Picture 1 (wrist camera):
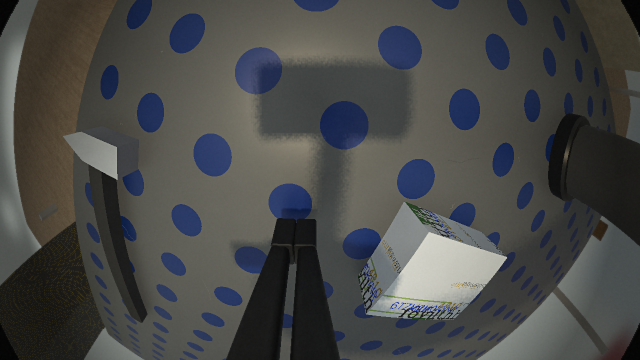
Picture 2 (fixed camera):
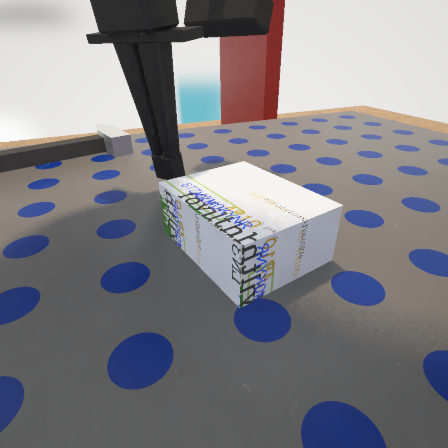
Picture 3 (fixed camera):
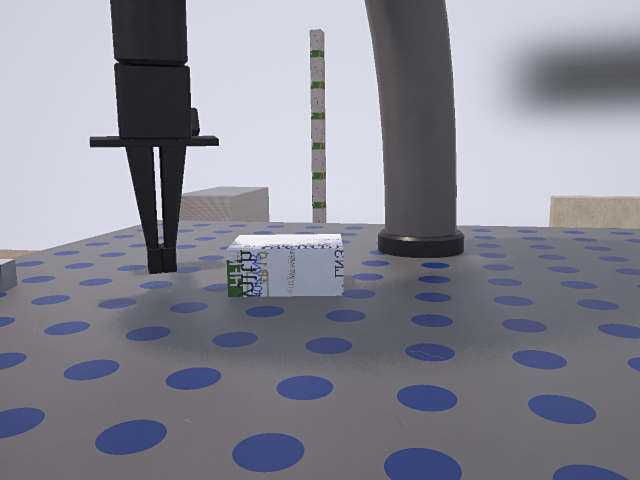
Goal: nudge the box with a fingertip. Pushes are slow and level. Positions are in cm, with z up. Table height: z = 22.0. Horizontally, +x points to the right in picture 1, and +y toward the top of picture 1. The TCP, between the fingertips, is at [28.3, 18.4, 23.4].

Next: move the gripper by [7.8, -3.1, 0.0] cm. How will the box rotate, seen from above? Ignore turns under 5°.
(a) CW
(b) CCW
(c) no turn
c

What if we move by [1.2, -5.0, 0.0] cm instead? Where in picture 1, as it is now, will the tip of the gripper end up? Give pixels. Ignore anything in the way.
[318, 288]
